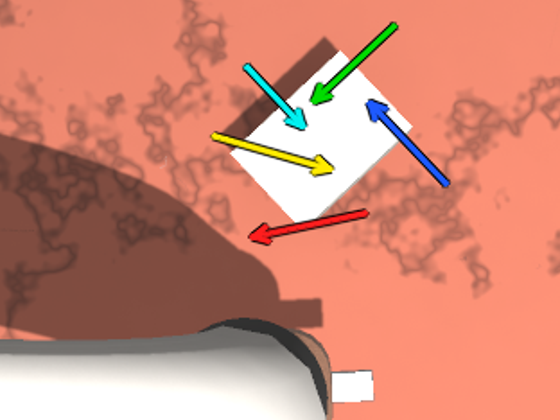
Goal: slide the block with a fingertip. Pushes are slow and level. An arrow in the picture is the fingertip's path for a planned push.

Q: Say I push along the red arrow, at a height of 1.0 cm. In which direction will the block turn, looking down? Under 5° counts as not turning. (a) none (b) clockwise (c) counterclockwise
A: b
